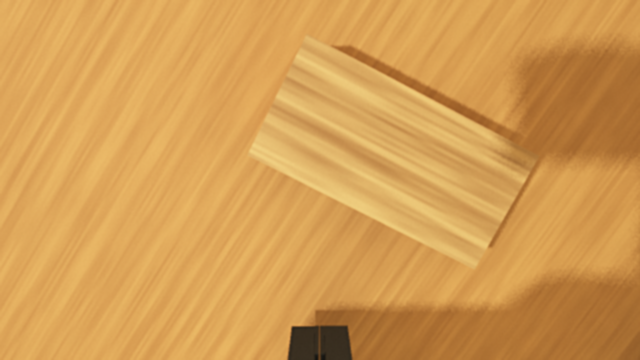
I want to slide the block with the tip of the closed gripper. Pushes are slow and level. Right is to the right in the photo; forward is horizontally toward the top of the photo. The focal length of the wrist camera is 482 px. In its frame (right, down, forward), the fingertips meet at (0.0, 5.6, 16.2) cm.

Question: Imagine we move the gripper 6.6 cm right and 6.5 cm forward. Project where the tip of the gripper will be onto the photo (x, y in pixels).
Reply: (528, 155)

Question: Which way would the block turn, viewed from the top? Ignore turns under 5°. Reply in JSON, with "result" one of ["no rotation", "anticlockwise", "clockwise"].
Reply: {"result": "anticlockwise"}

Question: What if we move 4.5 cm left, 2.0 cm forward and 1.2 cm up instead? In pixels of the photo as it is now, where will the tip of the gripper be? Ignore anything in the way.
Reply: (173, 304)

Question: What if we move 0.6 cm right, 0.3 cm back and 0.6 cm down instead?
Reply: (335, 347)

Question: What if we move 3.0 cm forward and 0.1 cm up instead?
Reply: (319, 260)

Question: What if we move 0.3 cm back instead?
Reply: (319, 354)
